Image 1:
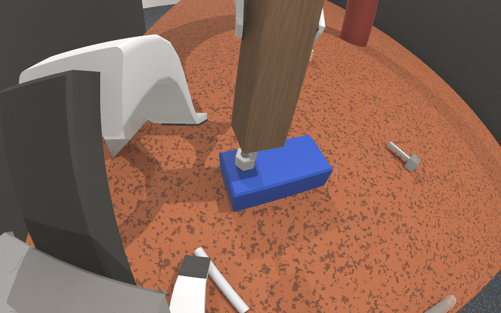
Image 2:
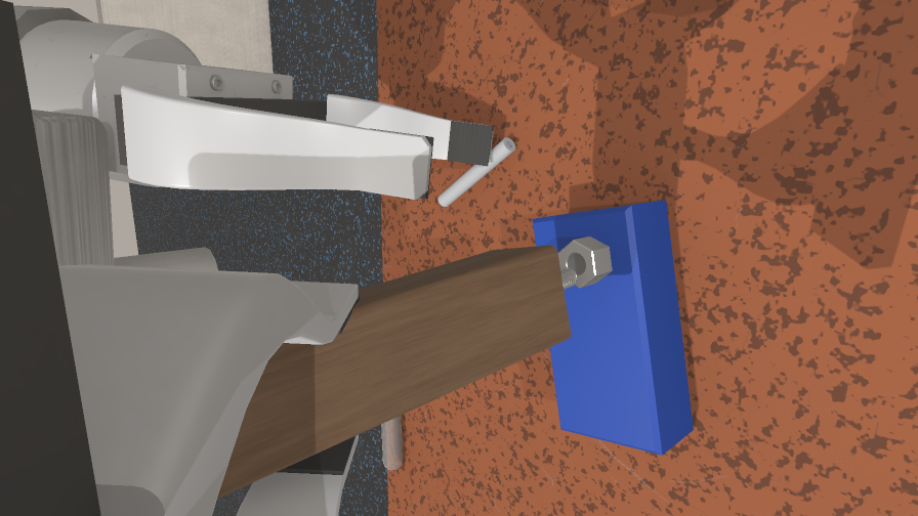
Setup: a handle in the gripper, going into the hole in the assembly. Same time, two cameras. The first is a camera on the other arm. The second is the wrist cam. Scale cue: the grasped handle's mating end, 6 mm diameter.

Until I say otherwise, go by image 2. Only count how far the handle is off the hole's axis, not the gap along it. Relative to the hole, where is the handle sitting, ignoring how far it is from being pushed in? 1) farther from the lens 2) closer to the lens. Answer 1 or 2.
1
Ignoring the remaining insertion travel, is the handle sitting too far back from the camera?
Yes.
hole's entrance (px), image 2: [575, 264]
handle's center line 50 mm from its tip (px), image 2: [447, 321]
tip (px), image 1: [252, 155]
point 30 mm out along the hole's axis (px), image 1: [248, 119]
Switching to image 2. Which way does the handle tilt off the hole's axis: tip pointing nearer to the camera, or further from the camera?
nearer
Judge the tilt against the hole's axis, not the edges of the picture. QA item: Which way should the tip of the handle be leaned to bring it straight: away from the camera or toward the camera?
The tip should be leaned 2° away from the camera.
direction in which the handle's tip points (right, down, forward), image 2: [0.75, -0.20, 0.63]
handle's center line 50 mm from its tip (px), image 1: [265, 91]
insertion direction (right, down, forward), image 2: [0.74, -0.15, 0.65]
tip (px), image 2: [569, 276]
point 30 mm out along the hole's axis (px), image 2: [509, 281]
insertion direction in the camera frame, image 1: [-0.06, 0.64, 0.76]
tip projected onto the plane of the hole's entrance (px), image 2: [570, 276]
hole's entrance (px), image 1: [246, 153]
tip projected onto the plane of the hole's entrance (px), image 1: [252, 155]
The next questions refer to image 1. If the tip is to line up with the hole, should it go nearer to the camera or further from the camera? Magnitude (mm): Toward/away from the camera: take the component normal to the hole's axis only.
further, 0.9 mm
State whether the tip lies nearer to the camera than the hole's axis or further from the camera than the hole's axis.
nearer
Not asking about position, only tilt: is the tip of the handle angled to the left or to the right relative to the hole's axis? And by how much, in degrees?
left, 3°
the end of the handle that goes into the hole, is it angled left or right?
left
